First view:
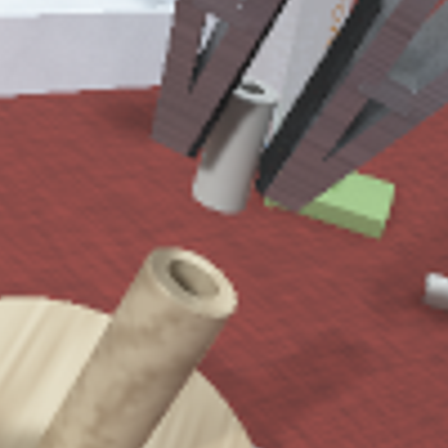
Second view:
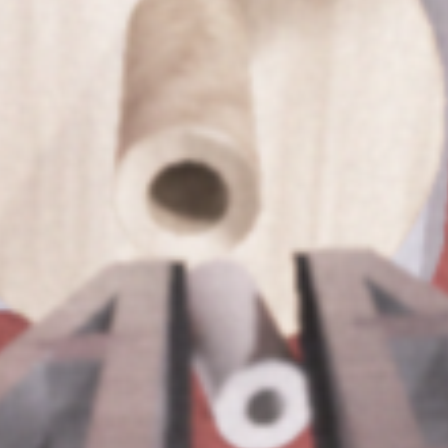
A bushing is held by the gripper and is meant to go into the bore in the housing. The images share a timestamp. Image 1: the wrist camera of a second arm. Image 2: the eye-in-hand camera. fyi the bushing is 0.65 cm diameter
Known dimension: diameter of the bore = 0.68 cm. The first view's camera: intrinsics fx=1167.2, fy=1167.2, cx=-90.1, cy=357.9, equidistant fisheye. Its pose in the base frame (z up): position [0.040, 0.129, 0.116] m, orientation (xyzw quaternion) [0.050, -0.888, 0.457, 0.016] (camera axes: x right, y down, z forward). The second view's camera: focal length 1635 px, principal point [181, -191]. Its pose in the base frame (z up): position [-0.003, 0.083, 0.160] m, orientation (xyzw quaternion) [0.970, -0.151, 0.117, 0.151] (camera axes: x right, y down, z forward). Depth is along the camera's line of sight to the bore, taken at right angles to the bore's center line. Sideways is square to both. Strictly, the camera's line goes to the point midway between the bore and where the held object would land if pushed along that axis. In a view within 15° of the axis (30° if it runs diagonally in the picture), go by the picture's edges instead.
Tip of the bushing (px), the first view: [219, 197]
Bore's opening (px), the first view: [193, 279]
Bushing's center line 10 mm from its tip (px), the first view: [241, 121]
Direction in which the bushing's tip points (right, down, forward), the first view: [-0.12, 0.77, 0.62]
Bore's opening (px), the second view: [187, 198]
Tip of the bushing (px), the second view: [215, 298]
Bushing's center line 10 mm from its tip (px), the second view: [249, 372]
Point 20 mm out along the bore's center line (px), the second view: [189, 342]
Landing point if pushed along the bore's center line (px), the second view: [212, 232]
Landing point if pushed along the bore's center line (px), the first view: [182, 259]

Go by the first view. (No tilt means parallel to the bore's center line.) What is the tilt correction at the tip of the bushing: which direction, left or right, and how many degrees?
Left, 12°

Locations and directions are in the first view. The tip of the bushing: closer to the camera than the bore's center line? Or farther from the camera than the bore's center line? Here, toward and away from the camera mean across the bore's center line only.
Farther

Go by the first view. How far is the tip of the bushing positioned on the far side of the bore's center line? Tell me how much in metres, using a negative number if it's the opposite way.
0.003
